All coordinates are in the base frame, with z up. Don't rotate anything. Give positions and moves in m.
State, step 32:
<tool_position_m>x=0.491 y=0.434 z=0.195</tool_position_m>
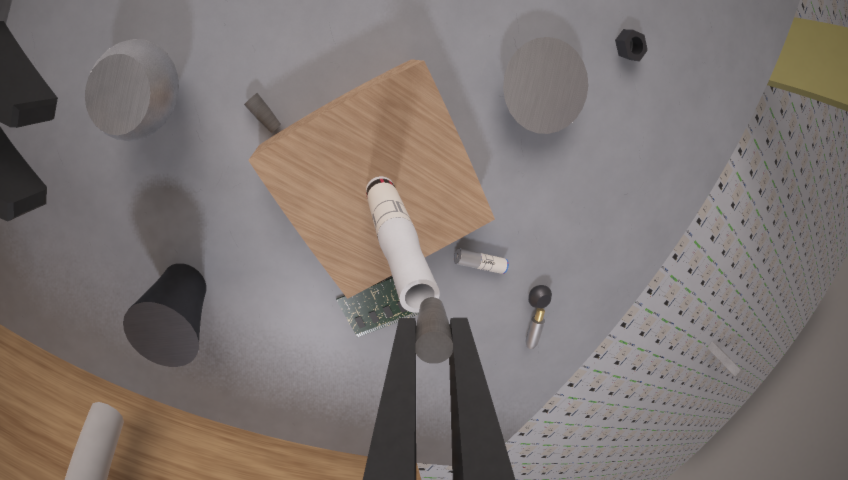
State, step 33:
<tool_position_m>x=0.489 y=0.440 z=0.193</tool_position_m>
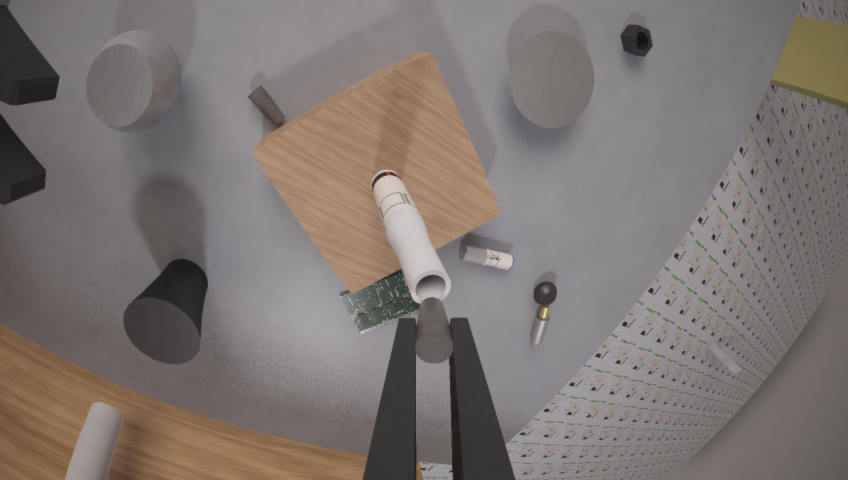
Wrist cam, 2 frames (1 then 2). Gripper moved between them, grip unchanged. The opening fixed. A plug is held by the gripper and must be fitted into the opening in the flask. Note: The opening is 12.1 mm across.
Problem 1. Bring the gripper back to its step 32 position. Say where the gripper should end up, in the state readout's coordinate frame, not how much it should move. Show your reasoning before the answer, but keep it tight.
Now at x=0.489 y=0.440 z=0.193
Move by x=0.002 y=-0.006 z=0.002
x: 0.489 + 0.002 = 0.491
y: 0.440 - 0.006 = 0.434
z: 0.193 + 0.002 = 0.195
=> x=0.491 y=0.434 z=0.195
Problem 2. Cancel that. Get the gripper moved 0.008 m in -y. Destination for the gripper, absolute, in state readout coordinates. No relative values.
x=0.489 y=0.432 z=0.193
